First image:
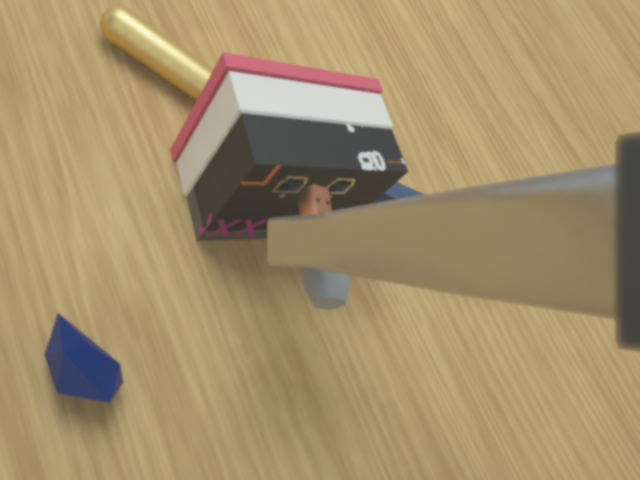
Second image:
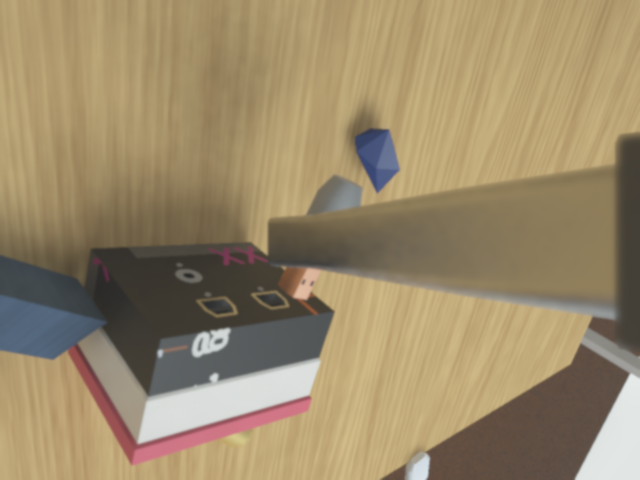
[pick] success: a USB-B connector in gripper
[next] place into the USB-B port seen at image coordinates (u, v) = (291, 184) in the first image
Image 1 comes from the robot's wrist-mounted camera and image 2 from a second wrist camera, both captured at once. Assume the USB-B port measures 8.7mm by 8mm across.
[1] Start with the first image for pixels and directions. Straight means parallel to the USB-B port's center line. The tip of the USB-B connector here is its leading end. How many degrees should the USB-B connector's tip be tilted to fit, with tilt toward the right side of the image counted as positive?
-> -9°
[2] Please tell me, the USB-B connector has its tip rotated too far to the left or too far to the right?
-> Too far to the right.
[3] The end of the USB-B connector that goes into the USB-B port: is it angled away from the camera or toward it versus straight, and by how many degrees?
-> Away from the camera, 8°
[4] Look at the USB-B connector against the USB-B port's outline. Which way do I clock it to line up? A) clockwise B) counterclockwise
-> B
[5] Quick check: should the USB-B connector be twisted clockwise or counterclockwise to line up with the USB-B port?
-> counterclockwise
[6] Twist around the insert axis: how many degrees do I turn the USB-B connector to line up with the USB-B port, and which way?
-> 4°, counterclockwise
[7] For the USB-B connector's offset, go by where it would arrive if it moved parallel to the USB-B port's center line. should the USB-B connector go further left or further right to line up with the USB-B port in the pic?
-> further left
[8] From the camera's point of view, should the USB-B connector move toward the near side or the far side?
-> Toward the far side.
